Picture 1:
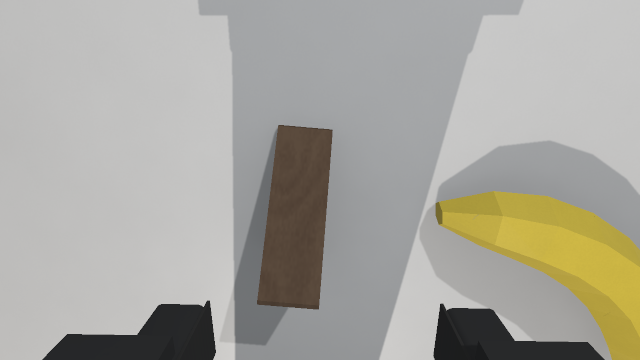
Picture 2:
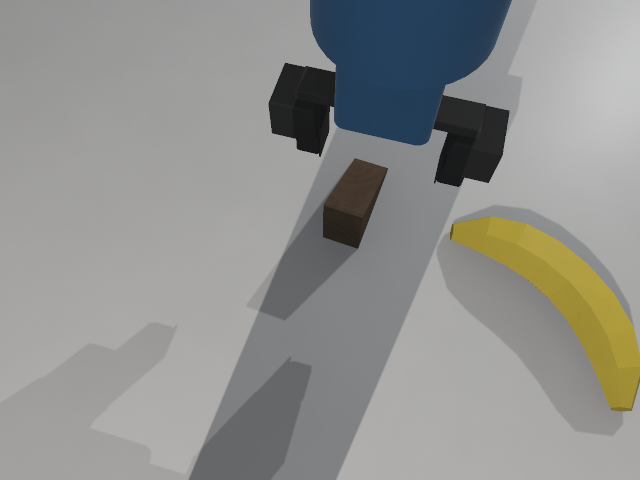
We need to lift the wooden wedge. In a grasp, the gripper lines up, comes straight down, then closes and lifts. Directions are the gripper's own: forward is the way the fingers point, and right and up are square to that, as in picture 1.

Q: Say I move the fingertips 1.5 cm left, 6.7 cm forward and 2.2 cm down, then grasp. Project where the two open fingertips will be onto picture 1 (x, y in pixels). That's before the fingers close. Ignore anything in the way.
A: [230, 264] and [358, 265]

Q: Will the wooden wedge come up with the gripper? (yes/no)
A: yes

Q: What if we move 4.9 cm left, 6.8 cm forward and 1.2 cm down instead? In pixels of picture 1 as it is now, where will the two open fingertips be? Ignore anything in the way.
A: [161, 245] and [289, 246]
